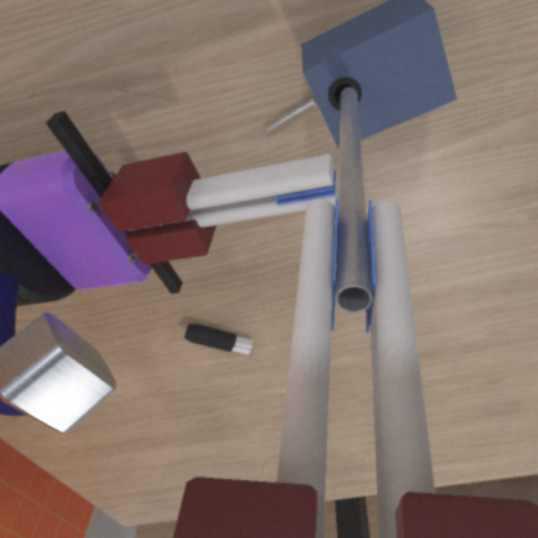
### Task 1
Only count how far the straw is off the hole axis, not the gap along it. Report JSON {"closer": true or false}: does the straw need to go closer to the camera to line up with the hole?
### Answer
{"closer": false}
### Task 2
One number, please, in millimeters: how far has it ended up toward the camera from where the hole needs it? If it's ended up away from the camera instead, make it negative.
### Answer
+1.6 mm
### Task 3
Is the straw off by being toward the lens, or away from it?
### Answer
Toward the lens, 1.6 mm.
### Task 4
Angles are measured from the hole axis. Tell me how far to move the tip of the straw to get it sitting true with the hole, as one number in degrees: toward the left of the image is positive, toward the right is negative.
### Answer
4°
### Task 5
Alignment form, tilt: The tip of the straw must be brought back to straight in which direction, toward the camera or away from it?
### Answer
The tip must be brought back 5° toward the camera.
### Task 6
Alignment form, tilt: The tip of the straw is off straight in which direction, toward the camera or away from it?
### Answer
The tip is off straight by 5° away from the camera.
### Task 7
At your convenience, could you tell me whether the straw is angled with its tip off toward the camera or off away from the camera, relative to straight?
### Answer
Away
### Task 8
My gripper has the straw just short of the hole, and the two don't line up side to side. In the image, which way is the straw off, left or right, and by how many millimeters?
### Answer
Right, 1.7 mm
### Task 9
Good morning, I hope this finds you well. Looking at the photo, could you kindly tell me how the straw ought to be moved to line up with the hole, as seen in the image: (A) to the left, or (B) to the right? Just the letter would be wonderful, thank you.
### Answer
A
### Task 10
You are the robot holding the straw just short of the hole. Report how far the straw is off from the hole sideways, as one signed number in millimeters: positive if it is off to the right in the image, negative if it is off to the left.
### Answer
+1.7 mm
